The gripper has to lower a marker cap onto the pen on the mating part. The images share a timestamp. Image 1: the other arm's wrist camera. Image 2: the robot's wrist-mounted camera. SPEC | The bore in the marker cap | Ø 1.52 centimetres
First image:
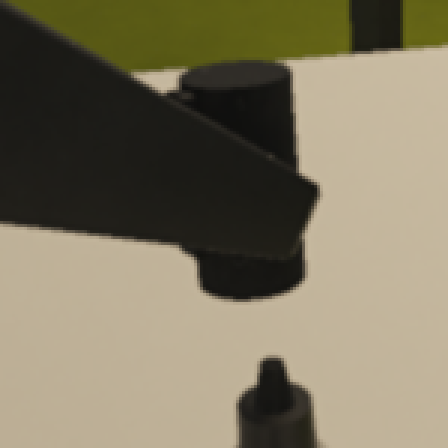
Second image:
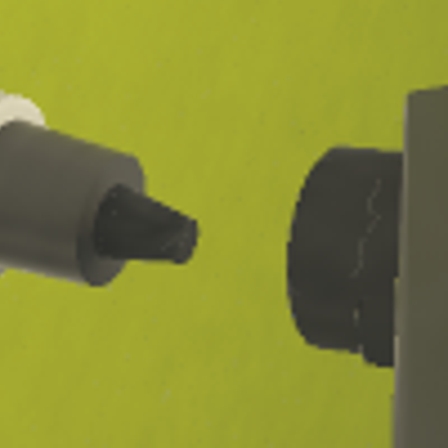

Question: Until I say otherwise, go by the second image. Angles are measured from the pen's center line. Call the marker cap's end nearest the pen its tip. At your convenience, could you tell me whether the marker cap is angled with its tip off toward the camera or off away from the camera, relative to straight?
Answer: Away

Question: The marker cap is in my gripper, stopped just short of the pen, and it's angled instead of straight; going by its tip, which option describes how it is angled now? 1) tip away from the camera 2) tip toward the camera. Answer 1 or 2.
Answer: 1

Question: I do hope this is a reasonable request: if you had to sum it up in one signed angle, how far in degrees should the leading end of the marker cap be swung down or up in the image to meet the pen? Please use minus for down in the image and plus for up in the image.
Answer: +7°

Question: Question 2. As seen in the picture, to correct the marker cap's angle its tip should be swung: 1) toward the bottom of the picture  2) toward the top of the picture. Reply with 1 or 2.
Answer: 2

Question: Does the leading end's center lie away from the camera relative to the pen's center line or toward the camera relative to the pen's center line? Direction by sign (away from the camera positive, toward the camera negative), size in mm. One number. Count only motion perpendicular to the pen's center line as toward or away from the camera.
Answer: -2.9

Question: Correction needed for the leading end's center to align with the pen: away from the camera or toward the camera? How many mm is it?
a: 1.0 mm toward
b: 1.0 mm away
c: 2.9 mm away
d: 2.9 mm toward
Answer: c

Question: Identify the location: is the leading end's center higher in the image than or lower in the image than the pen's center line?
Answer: Higher

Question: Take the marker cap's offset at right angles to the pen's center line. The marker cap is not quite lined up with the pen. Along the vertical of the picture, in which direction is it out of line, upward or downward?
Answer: Upward
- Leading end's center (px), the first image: [252, 279]
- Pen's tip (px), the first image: [271, 363]
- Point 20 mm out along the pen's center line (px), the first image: [264, 258]
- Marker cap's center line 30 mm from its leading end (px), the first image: [237, 101]
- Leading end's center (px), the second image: [328, 247]
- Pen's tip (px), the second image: [187, 241]
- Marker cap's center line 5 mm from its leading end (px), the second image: [382, 253]
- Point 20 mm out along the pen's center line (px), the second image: [391, 296]
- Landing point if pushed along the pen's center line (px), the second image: [182, 208]
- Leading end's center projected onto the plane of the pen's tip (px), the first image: [258, 353]

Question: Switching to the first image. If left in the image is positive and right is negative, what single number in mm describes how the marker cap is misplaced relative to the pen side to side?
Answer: +2.1 mm

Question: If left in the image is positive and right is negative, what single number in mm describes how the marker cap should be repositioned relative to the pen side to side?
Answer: -2.1 mm
